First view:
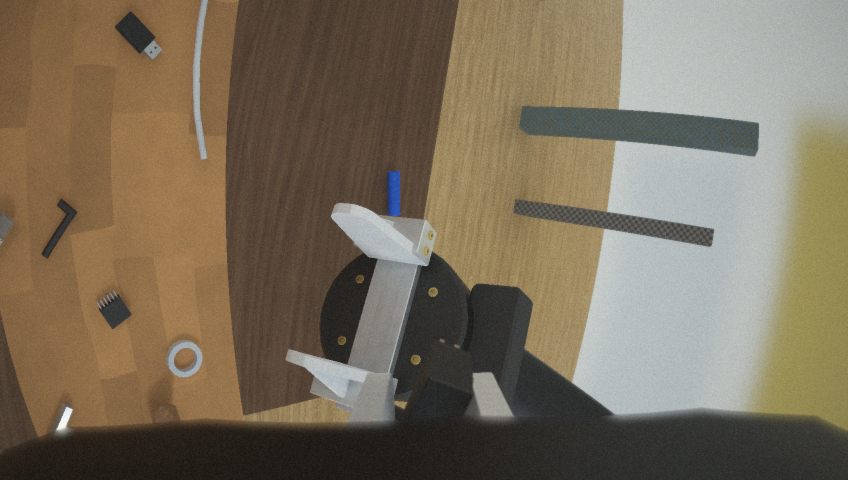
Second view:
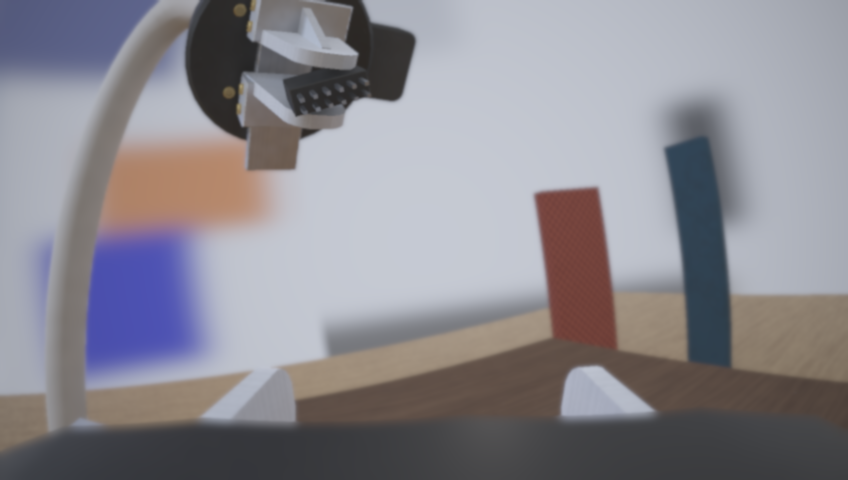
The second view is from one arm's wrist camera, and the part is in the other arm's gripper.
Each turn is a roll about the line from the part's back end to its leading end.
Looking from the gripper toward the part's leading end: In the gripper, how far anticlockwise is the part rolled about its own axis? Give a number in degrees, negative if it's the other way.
-21
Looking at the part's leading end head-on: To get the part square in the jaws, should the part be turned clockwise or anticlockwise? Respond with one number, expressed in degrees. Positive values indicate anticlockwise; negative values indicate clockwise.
-21
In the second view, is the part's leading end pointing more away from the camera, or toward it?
toward
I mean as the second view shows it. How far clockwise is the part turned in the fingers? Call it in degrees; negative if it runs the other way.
-21
